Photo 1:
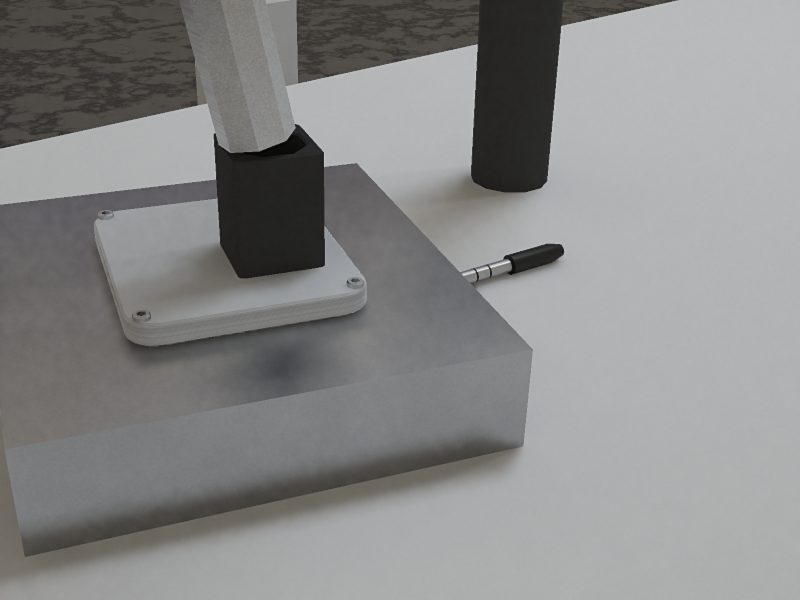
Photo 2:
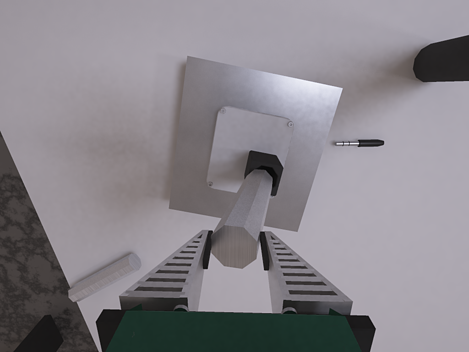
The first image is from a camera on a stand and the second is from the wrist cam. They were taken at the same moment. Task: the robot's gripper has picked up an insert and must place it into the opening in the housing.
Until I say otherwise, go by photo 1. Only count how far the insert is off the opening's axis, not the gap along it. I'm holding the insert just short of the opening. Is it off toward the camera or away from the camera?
It's off toward the camera.

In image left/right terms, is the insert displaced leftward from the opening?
Yes

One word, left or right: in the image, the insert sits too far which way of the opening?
left

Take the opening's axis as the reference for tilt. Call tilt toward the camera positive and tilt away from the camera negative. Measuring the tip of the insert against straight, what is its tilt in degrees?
-2°

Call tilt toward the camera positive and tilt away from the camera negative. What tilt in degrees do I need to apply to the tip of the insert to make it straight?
+2°

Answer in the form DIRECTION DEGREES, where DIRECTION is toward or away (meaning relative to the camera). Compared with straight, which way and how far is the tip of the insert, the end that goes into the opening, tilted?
away 2

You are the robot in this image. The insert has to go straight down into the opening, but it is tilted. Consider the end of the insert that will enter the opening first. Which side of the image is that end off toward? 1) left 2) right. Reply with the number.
2

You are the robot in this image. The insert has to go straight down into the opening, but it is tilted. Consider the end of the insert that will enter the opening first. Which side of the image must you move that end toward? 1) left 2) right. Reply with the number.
1

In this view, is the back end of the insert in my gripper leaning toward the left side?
Yes
